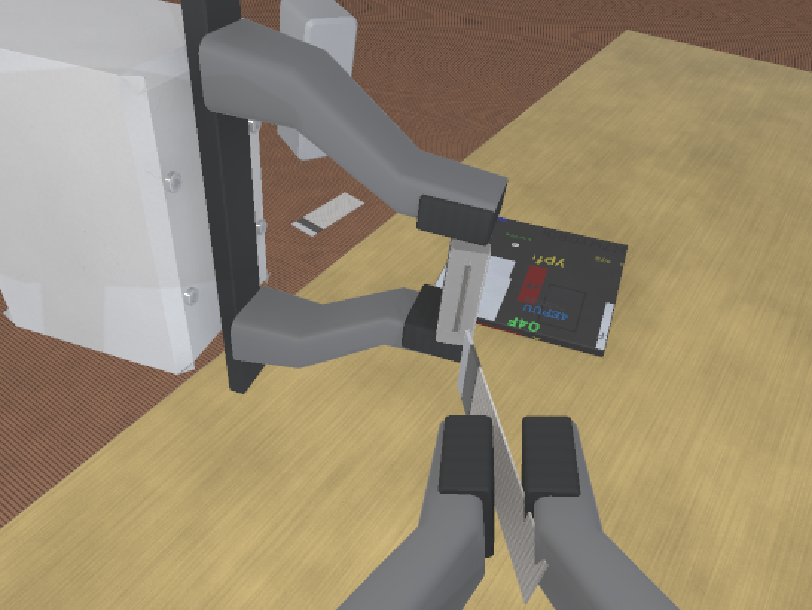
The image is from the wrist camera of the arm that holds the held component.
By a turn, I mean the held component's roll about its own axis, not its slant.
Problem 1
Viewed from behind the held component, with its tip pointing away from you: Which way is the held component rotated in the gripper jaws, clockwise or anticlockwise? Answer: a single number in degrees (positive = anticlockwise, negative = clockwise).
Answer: -9.5
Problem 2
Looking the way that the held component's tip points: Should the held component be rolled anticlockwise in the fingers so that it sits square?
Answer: Yes
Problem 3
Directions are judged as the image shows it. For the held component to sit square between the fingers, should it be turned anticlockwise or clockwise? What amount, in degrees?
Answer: 9.5 deg anticlockwise
